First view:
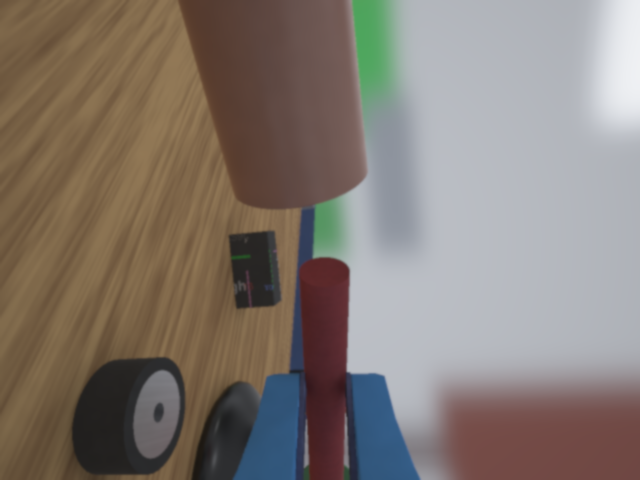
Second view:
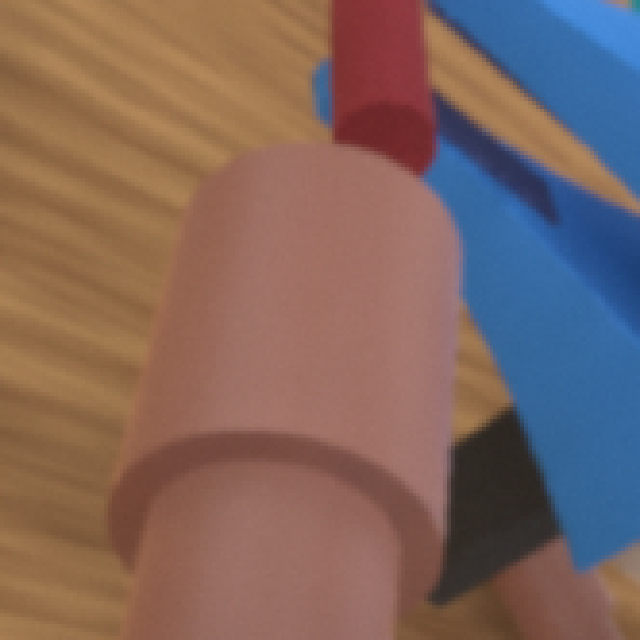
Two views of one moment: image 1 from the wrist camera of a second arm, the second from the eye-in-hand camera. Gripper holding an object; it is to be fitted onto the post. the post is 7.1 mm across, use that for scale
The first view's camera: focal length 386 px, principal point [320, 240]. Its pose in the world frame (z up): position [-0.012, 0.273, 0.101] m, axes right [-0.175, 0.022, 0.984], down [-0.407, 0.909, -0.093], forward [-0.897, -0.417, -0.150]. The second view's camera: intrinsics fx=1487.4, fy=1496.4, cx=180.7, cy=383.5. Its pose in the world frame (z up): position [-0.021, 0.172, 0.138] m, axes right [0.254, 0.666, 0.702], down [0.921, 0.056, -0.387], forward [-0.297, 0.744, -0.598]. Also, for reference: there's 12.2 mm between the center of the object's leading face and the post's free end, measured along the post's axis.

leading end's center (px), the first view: [300, 179]
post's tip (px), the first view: [324, 271]
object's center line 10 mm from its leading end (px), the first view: [285, 100]
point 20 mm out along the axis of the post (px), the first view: [323, 125]
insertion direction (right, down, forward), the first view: [0.01, 0.86, 0.51]
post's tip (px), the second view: [383, 147]
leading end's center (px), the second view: [318, 253]
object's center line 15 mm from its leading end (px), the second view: [289, 434]
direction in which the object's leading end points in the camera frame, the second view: [0.17, -0.72, 0.67]
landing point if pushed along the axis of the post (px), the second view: [318, 145]
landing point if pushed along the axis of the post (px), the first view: [304, 258]

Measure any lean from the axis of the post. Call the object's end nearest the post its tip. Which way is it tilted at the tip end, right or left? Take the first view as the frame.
right

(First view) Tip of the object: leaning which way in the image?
Right

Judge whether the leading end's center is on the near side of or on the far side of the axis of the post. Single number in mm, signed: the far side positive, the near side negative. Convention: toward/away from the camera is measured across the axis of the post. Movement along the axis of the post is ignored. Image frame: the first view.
+3.4

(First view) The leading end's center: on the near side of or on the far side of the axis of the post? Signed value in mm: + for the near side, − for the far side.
-3.4

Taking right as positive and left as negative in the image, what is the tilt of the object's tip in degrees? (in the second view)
6°

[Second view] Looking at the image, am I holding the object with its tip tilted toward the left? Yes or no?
No
